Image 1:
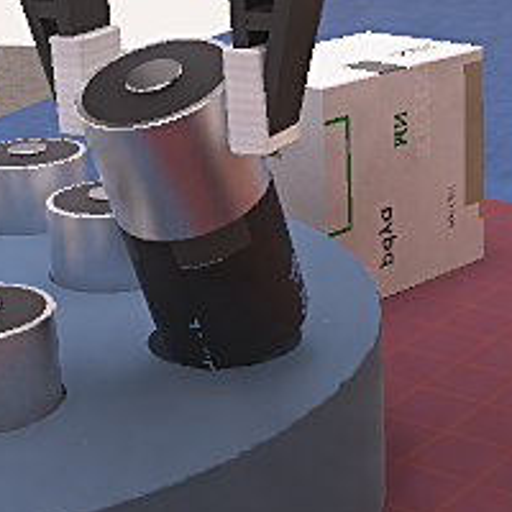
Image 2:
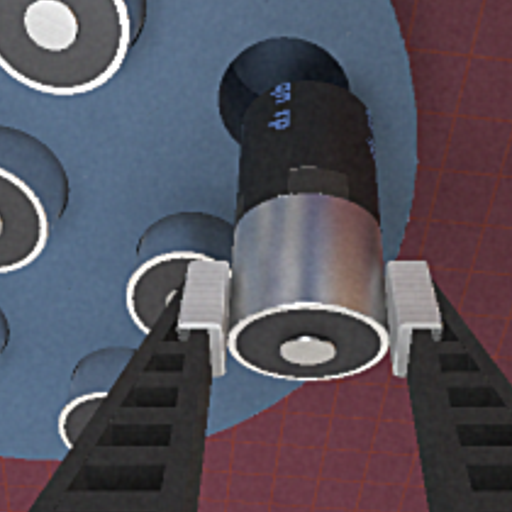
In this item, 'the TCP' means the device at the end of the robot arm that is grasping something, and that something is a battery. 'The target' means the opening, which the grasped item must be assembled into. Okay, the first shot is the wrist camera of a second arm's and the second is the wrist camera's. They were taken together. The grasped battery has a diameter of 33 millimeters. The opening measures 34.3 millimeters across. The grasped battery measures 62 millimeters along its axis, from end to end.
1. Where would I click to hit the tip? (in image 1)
(234, 318)

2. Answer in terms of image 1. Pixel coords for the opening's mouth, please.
(225, 337)

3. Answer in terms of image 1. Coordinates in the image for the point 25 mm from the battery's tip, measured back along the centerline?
(204, 226)

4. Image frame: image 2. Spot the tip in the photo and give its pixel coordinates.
(307, 128)

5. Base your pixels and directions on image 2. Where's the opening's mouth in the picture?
(284, 102)

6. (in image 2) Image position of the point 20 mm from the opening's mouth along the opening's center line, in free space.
(284, 135)

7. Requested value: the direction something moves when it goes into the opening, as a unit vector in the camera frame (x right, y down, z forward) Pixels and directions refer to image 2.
[0.00, -0.53, 0.85]

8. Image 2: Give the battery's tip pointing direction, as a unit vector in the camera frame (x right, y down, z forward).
[0.01, -0.80, 0.60]

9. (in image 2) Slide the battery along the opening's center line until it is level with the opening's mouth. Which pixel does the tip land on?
(306, 117)

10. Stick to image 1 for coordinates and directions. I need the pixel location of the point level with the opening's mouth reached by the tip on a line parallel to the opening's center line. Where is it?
(236, 348)

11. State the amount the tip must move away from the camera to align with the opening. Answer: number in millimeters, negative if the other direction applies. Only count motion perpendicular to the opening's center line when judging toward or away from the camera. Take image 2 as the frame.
-4

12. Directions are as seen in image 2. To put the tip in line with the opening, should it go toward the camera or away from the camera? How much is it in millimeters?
4 mm toward

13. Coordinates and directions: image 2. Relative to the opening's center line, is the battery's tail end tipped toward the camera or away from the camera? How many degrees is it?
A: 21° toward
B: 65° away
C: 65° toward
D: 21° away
D

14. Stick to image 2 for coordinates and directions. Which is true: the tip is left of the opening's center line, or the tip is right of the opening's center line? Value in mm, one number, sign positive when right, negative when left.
6

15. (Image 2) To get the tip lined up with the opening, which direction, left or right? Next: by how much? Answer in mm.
6 mm left

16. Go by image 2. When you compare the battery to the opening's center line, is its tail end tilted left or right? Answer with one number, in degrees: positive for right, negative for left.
-1

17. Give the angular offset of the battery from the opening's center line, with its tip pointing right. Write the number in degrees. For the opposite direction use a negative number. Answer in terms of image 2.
1

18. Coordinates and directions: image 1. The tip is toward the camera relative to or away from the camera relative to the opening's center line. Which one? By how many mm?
7 mm toward

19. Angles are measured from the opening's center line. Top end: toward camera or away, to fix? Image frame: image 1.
away
